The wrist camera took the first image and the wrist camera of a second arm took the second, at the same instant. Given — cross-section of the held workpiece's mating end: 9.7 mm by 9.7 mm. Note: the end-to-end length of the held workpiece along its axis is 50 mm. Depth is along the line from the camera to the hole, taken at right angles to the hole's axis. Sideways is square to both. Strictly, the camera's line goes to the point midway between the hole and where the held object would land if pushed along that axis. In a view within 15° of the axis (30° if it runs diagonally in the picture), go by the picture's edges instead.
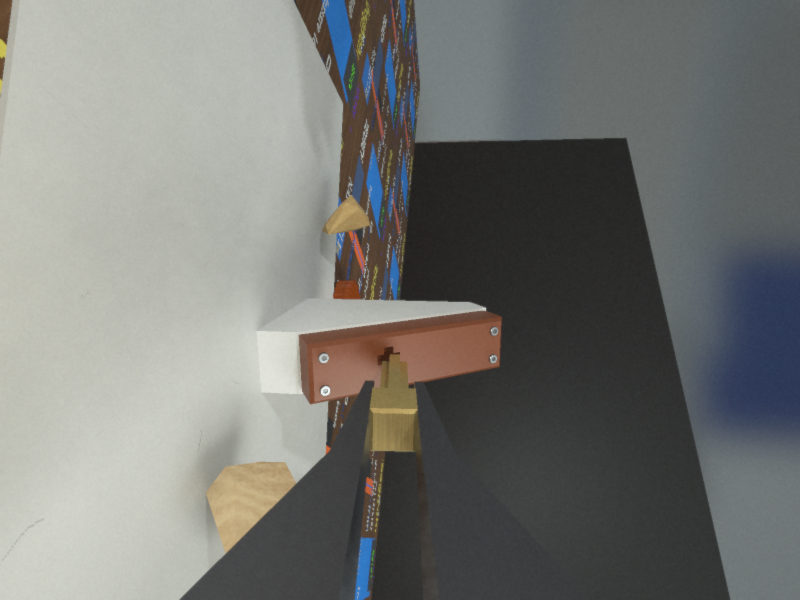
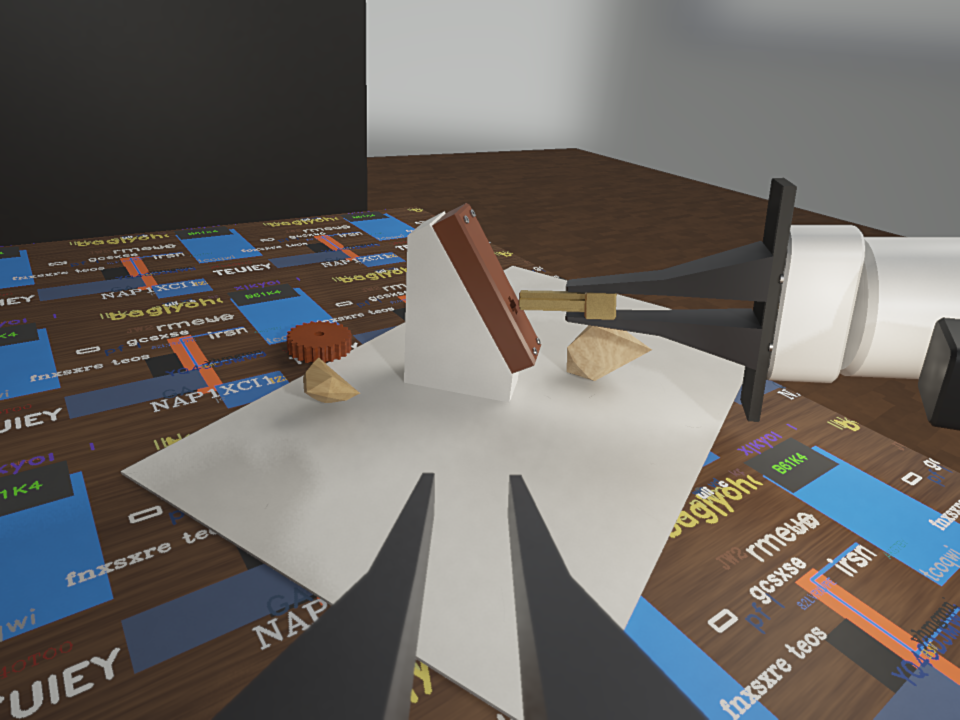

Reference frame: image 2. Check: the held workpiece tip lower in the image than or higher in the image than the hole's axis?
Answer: Higher

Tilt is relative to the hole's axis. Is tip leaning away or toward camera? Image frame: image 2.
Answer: toward

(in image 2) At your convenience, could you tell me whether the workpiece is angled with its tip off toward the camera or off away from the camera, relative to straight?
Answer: Toward

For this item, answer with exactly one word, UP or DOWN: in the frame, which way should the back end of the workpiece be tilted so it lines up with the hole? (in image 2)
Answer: UP

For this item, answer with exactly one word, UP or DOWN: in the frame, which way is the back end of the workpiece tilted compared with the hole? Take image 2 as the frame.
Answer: DOWN

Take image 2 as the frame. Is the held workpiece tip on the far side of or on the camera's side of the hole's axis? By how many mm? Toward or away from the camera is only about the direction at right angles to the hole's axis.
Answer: 1.4 mm to the far side

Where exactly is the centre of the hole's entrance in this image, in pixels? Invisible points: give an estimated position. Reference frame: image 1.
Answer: (388, 358)

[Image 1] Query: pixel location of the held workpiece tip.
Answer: (394, 365)

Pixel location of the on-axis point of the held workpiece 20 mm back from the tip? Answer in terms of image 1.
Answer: (394, 387)

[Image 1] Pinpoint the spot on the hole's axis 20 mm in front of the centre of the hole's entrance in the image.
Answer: (411, 376)

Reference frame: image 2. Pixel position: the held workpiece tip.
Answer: (519, 300)

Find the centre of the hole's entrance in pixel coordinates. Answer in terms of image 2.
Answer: (513, 305)

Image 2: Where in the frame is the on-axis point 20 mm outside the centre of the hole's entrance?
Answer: (547, 290)

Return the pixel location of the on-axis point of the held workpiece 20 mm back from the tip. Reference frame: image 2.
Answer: (557, 301)

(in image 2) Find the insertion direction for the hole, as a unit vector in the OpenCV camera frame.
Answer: [-0.86, 0.33, 0.39]

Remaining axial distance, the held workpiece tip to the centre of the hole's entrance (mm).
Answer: 4.0 mm

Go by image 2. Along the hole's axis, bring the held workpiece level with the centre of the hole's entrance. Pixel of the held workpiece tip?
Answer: (512, 302)

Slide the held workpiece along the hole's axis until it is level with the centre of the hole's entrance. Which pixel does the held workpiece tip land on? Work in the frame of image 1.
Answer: (390, 362)
